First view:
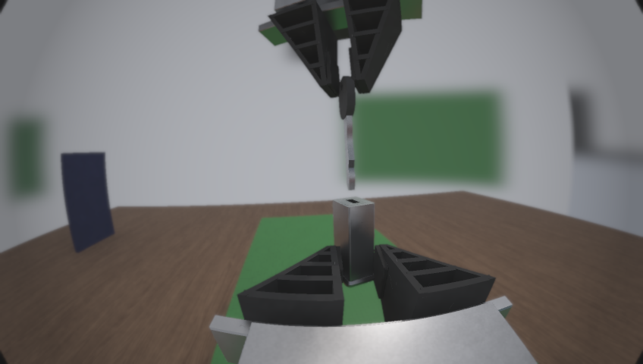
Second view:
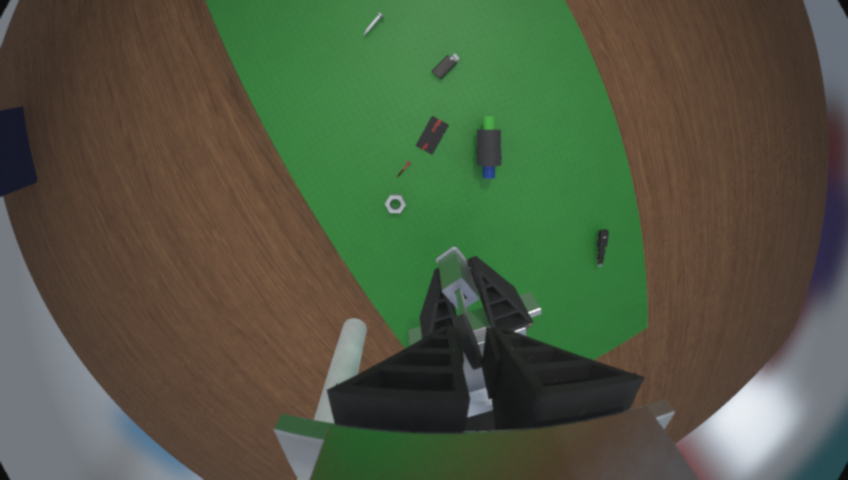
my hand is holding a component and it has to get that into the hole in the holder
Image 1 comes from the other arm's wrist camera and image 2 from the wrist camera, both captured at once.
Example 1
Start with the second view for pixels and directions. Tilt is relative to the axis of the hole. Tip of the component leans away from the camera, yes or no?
Yes

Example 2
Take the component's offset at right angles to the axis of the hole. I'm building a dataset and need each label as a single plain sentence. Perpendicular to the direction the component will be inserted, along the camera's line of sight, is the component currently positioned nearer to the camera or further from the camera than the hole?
It is positioned nearer to the camera.

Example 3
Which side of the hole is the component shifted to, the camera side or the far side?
The camera side, 4 mm.

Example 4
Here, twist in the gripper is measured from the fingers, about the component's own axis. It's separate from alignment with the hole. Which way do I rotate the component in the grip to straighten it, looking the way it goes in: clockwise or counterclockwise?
clockwise

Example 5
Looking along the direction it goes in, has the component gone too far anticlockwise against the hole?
No
